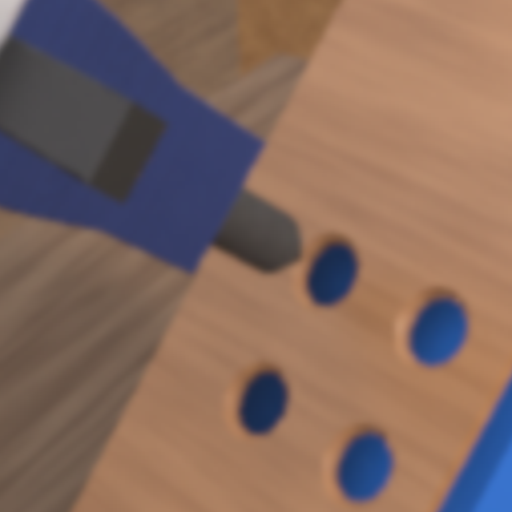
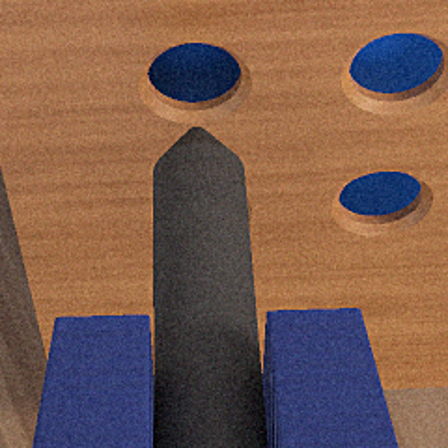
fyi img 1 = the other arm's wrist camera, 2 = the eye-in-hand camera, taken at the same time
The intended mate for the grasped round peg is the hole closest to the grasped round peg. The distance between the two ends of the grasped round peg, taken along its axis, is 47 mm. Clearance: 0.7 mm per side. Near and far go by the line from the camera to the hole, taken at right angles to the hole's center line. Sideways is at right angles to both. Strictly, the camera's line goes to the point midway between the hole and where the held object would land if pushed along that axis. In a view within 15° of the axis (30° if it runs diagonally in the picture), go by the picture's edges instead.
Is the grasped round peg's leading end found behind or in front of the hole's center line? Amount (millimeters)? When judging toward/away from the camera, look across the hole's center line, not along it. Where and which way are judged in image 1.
0.0 mm
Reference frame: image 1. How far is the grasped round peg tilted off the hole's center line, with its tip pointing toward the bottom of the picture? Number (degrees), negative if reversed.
0
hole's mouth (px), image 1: (325, 271)
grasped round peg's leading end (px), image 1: (297, 255)
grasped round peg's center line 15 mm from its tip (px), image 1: (246, 227)
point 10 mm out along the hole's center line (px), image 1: (294, 254)
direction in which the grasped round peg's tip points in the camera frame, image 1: [0.50, 0.22, 0.84]
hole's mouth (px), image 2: (194, 84)
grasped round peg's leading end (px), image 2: (196, 133)
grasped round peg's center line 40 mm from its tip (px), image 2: (209, 416)
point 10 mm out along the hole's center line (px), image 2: (197, 139)
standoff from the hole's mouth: 9.1 mm
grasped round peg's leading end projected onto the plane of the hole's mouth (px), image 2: (194, 84)
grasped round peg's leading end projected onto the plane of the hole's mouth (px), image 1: (325, 271)
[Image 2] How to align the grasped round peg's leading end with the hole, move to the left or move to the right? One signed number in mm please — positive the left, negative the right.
0.0
